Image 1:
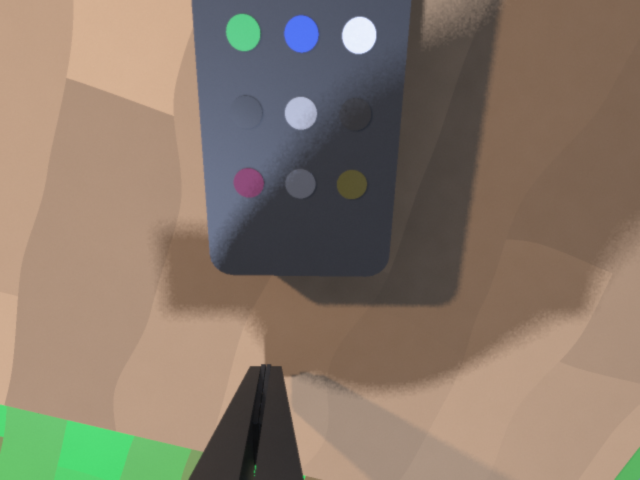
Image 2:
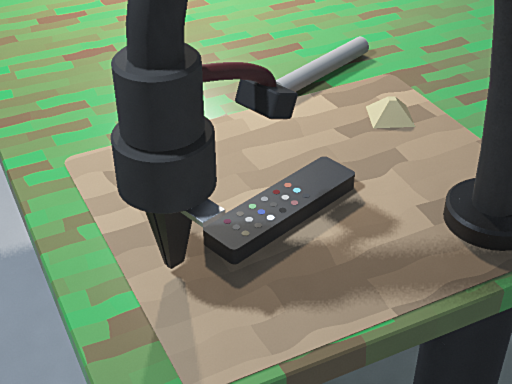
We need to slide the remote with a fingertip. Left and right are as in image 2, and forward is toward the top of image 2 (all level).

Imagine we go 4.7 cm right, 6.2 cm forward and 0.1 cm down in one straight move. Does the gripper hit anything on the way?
Yes.
